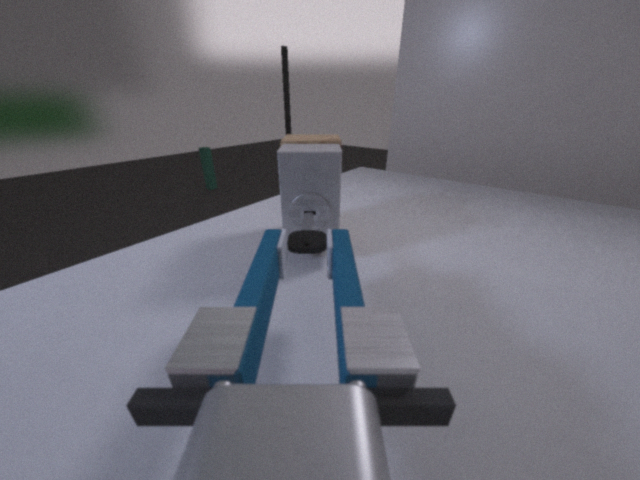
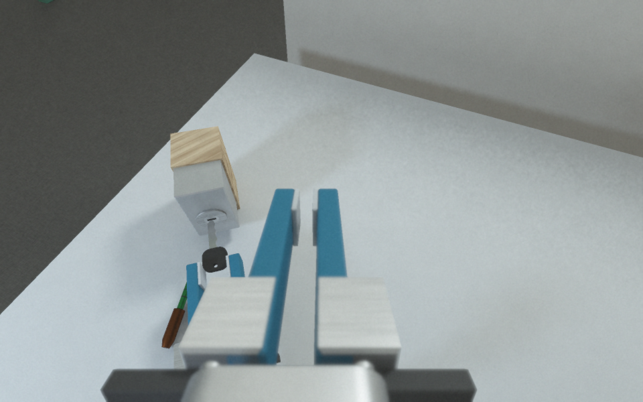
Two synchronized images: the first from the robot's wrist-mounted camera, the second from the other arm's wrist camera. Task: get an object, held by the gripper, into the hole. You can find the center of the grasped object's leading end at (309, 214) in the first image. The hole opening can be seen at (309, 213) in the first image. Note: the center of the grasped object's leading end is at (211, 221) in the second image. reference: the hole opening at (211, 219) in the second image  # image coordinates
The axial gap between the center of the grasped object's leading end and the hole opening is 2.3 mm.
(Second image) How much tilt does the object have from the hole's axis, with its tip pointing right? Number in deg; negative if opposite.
0
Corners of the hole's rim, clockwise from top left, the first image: (303, 211), (315, 211), (315, 214), (304, 214)
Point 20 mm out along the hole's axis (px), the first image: (308, 223)
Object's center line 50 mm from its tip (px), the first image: (307, 245)
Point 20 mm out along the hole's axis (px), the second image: (213, 235)
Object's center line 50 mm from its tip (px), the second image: (215, 264)
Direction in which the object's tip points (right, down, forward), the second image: [-0.26, -0.80, 0.53]
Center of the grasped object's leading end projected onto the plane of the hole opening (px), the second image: (211, 219)
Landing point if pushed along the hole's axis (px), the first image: (309, 213)
